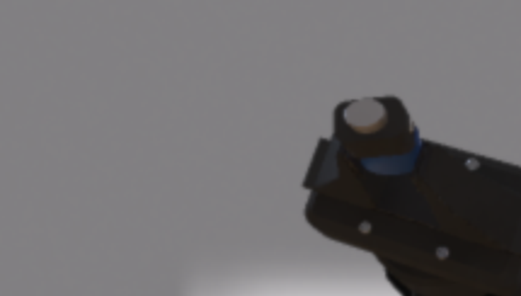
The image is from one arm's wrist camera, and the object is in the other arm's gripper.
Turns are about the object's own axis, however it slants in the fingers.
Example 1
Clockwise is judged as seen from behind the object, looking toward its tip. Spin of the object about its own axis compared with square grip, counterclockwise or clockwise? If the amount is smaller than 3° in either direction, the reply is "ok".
Clockwise
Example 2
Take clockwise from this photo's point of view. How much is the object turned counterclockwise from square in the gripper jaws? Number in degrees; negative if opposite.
22
